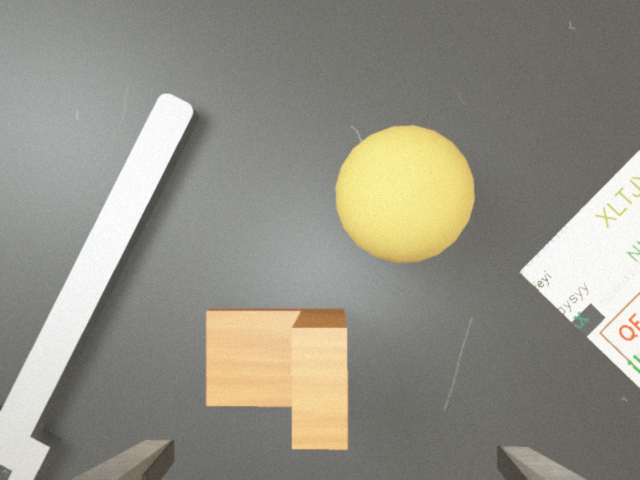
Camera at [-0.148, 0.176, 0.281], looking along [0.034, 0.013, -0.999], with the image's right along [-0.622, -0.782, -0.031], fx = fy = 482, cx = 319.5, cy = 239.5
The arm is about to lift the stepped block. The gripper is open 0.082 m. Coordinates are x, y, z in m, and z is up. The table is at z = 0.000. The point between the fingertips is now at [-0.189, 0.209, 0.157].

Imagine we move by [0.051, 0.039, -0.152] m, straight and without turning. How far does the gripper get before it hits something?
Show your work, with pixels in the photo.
Path of the gripper's tip: [334, 454] to [225, 313]
Height above the table: 0.157 m to 0.006 m
After 0.097 m, a finger hits the stepped block at [344, 341].
Answer: About 0.097 m

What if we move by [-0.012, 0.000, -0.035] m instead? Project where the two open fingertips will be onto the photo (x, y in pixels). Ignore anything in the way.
[231, 435] and [483, 439]

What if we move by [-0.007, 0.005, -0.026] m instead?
[202, 444] and [468, 449]

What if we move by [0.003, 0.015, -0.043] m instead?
[176, 419] and [414, 422]

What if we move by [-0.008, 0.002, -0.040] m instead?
[223, 423] and [466, 427]

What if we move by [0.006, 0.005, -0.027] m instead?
[179, 407] and [442, 411]

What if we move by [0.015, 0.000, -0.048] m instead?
[193, 360] and [423, 363]
